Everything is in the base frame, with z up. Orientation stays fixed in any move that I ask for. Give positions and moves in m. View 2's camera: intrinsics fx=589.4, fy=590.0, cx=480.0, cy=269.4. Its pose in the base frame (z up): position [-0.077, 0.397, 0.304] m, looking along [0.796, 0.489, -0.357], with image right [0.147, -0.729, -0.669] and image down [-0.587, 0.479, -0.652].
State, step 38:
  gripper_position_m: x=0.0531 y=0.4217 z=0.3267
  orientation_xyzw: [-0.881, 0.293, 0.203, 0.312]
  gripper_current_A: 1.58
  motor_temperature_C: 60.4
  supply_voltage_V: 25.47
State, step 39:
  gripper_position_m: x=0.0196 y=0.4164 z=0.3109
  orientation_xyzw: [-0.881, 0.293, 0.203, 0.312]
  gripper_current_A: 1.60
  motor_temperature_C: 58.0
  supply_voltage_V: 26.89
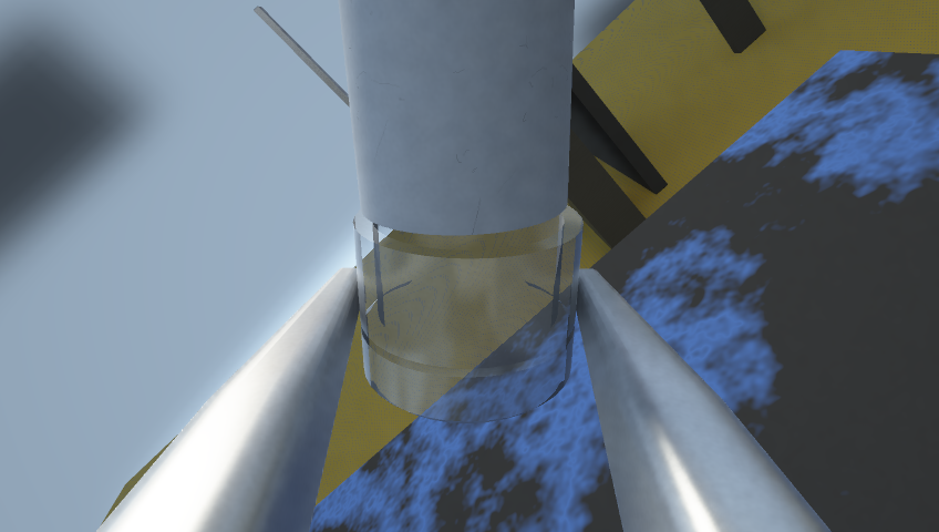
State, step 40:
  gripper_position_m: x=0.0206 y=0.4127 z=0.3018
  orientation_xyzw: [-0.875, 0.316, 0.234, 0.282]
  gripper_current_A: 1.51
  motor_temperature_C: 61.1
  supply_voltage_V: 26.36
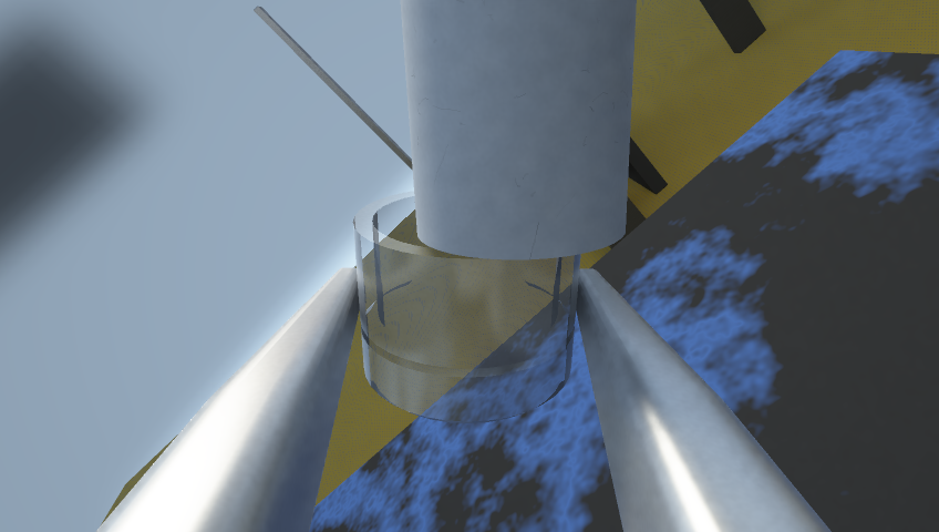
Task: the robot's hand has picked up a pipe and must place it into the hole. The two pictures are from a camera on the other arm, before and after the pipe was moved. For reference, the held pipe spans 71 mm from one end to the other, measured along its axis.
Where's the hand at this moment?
x=0.0206 y=0.4127 z=0.3018

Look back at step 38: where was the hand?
x=0.0531 y=0.4217 z=0.3267

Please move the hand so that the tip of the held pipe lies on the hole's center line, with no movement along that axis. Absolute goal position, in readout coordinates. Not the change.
x=0.0295 y=0.4219 z=0.3070

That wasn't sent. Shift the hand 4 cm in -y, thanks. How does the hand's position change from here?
x=0.0000 y=-0.0400 z=0.0000
